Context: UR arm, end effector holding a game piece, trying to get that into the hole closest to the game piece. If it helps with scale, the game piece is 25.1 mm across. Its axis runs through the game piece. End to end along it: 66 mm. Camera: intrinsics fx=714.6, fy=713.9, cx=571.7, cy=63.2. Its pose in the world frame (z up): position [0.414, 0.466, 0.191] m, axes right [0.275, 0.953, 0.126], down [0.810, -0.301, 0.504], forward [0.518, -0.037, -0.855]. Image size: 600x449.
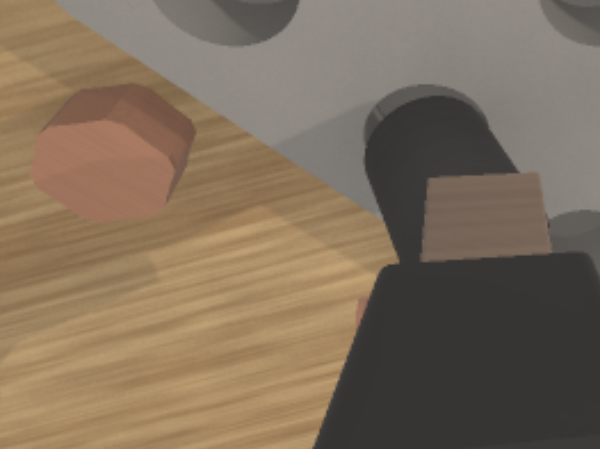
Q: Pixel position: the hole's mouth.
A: (427, 136)
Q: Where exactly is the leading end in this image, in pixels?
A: (427, 149)
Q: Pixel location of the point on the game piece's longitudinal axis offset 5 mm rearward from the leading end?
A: (434, 163)
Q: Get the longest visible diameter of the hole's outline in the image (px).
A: 126 px
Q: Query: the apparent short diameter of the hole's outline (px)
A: 100 px
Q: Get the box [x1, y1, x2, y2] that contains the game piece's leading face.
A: [366, 97, 483, 199]
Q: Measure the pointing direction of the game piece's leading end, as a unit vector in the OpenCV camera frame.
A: [-0.44, -0.43, 0.79]
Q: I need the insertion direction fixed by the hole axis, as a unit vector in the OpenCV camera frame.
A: [-0.13, -0.50, 0.85]
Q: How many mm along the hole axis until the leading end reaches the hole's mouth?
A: 4.8 mm
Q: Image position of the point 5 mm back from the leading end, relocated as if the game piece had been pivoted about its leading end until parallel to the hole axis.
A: (426, 165)
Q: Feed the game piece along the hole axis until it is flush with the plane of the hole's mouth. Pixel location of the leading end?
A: (428, 135)
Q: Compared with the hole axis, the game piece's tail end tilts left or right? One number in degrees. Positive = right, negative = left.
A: +18
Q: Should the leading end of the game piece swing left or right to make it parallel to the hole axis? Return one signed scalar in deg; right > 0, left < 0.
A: +18
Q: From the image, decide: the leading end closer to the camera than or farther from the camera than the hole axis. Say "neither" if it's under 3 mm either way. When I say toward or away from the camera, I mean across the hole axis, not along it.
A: neither
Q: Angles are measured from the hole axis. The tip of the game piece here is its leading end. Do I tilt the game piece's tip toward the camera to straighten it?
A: Yes.
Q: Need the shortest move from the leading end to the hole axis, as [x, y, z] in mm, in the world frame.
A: [0.2, -0.2, 0.0]
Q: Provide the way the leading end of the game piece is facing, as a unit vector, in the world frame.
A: [-0.06, -0.32, -0.95]
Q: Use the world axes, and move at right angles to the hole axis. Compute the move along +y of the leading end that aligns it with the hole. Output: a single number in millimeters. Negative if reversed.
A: -0.2
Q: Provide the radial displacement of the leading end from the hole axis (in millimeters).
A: 0.3 mm
